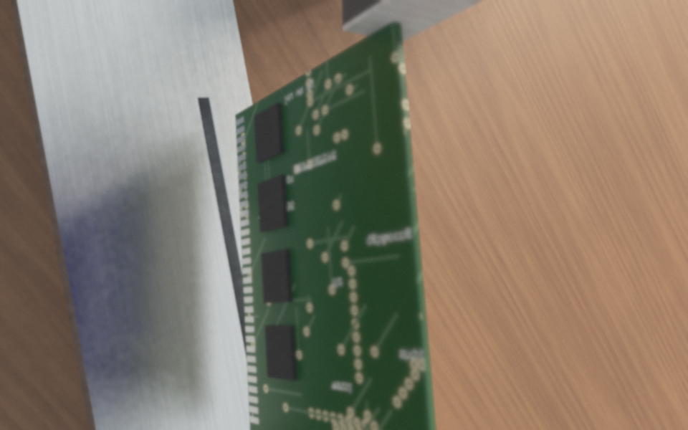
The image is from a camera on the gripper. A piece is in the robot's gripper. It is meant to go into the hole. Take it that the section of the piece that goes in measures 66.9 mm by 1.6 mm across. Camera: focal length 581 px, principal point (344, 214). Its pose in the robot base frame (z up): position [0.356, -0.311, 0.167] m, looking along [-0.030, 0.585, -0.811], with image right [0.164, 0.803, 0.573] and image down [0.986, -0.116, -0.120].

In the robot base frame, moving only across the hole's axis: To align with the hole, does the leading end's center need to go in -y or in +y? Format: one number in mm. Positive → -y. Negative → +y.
-3.3
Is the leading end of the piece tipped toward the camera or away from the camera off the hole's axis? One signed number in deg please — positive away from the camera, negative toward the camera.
-3
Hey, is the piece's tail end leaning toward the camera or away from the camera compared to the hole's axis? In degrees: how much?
Away, 3°
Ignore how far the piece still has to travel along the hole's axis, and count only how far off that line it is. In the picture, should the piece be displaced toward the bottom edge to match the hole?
No
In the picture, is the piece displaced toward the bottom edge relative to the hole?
Yes
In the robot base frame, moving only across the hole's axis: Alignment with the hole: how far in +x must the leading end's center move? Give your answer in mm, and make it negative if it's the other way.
-6.5
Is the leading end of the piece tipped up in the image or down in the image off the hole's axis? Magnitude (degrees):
Down, 1°
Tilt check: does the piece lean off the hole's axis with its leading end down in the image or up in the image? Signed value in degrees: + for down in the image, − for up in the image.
1
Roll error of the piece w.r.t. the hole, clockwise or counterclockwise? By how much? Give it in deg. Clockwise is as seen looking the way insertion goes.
Clockwise, 9°
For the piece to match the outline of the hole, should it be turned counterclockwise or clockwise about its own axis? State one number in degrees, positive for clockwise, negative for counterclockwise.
-9
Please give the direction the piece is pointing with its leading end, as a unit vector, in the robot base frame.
[0.02, -0.05, -1.00]
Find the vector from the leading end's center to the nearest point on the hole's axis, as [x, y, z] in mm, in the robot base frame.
[-6.5, 3.3, 0.0]
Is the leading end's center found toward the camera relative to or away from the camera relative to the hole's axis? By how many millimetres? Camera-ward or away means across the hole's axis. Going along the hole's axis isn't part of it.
Toward, 3.2 mm
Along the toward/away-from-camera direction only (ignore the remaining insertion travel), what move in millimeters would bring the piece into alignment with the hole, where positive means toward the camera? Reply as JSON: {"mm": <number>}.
{"mm": -3.2}
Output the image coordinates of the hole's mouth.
(230, 240)
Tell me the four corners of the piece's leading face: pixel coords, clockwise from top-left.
(234, 120), (241, 121), (256, 425), (249, 427)
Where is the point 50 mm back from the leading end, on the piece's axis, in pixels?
(411, 244)
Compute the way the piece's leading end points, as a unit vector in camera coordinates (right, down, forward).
[-0.61, 0.14, 0.78]
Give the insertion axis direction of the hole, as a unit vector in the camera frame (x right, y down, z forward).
[-0.57, 0.12, 0.81]
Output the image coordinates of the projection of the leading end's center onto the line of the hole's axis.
(254, 236)
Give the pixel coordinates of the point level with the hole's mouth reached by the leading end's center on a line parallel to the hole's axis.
(221, 271)
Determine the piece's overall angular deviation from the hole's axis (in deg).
3°
